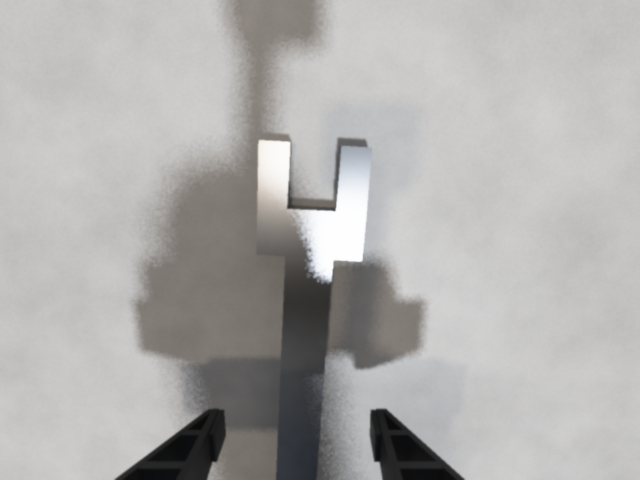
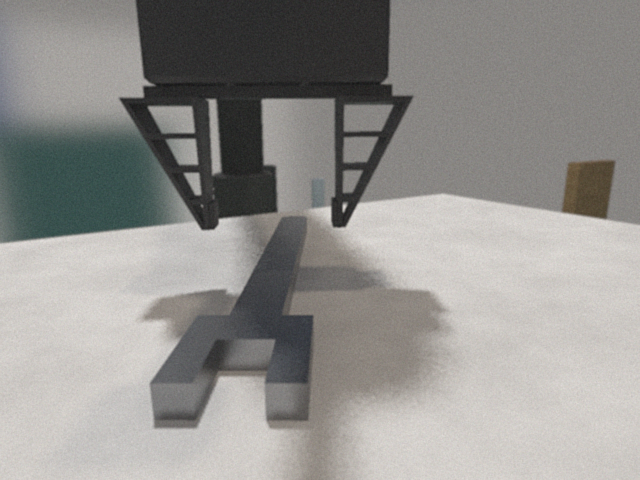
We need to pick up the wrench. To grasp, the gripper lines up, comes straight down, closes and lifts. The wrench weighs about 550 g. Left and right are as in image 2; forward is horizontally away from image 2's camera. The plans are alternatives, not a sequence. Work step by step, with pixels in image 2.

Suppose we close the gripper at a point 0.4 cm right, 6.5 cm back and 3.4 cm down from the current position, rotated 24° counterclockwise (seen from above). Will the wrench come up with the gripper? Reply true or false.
Open fingertips: [193, 362] and [336, 329]
Their height above the table: 0.0 cm
Way in: a finger hits the wrench at [188, 340].
Answer: false

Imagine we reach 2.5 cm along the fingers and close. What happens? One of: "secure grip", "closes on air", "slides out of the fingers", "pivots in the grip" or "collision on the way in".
Open fingertips: [220, 273] and [332, 270]
Their height above the table: 0.8 cm
Way in: clear.
The fingers overlap it by 0.4 cm from their tips.
Width at the pads: 2.0 cm
Once gripped, the pads press on it head-on.
Weight: about 550 g
Center of mass: [275, 275], 0.0 cm horizontally from the middle of where it's gripped
The pads can hold that.
Answer: secure grip

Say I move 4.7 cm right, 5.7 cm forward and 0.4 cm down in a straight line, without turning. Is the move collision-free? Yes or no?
Path of the gripper's tip: [274, 226] to [355, 212]
Height above the table: 3.3 cm to 2.9 cm
Nothing is in the way.
Answer: Yes

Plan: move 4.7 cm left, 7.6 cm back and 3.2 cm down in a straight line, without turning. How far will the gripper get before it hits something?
Path of the gripper's tip: [274, 226] to [131, 355]
Height above the table: 3.3 cm to 0.1 cm
After 6.2 cm, a finger hits the wrench at [263, 304].
Answer: About 6.2 cm

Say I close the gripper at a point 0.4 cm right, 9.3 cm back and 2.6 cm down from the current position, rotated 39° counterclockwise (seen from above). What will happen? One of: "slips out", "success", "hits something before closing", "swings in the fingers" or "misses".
Open fingertips: [174, 401] and [328, 336]
Their height above the table: 0.7 cm
Way in: a finger hits the wrench at [169, 384].
Answer: hits something before closing
